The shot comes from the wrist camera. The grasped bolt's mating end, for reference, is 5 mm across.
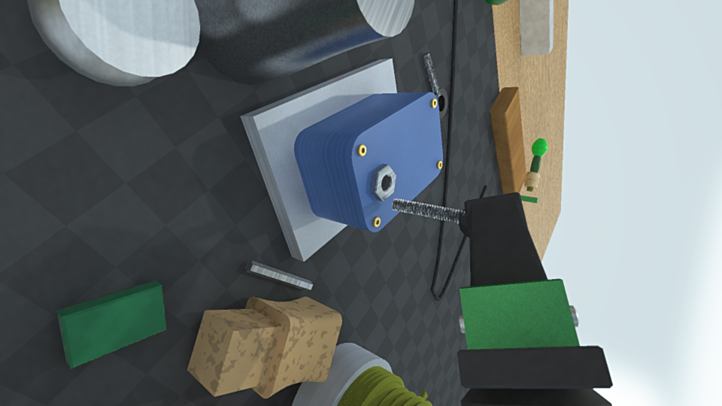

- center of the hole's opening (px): [386, 183]
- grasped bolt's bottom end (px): [394, 204]
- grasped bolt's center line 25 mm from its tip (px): [456, 215]
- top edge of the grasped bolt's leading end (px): [395, 198]
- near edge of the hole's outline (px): [382, 182]
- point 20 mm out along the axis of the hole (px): [432, 190]
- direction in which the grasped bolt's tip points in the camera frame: [-0.87, -0.17, 0.47]
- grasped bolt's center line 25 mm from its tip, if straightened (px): [452, 216]
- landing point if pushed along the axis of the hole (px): [389, 203]

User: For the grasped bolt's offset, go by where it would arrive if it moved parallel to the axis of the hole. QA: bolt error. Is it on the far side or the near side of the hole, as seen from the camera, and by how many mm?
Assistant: Far side, 4.9 mm

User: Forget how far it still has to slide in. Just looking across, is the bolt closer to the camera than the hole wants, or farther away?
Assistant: farther away

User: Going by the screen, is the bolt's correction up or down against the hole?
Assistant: The correction is up on the screen.

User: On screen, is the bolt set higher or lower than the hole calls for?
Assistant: lower

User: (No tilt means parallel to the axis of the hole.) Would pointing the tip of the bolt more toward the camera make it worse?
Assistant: Yes
